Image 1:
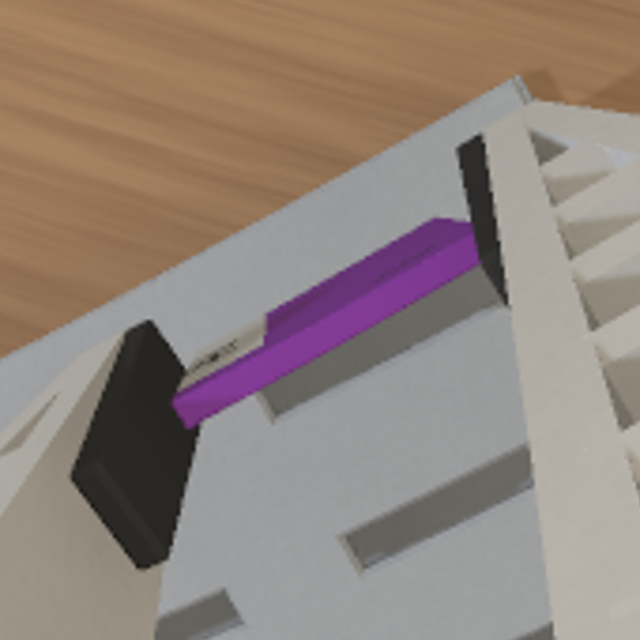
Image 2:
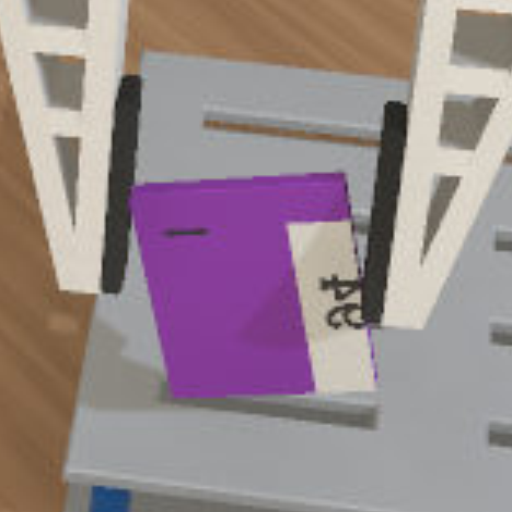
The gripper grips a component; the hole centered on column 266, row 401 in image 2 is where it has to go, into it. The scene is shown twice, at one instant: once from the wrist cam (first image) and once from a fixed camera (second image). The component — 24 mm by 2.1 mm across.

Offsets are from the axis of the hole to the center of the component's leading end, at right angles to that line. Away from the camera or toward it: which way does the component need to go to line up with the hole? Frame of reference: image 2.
away
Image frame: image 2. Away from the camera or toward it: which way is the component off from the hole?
toward
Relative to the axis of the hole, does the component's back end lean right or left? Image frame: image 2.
left
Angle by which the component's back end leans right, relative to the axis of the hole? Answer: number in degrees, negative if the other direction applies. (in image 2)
-13
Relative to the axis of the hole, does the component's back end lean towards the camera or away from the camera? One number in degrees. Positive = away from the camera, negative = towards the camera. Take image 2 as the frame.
0
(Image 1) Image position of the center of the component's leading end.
(322,295)
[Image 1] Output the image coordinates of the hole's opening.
(381,341)
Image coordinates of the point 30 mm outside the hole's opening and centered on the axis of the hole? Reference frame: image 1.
(329,422)
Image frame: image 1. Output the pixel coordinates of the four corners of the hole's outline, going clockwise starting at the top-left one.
(254,383), (492,258), (512,294), (274,419)
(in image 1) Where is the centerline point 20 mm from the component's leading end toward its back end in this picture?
(330,313)
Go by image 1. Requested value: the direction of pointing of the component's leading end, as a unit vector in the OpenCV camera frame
[0.01, 0.16, 0.99]
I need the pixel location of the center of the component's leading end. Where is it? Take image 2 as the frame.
(274,389)
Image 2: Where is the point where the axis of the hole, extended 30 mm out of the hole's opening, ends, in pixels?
(290,218)
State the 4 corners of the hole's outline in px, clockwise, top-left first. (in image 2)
(162,376), (374,403), (373,426), (159,399)
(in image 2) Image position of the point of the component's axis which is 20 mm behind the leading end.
(250,263)
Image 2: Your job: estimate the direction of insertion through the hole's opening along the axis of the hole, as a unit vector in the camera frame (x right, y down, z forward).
[-0.01, 0.74, 0.67]
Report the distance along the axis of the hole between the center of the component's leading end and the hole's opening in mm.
9.3 mm
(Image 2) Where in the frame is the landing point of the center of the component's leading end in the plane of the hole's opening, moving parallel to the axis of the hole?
(267,444)
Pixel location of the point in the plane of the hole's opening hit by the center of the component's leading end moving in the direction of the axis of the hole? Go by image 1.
(338,278)
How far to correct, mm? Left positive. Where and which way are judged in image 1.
-4.1 mm
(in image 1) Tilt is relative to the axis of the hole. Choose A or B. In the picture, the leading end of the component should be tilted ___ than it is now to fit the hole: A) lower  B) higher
B
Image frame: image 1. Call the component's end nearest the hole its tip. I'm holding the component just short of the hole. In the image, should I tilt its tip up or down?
Up
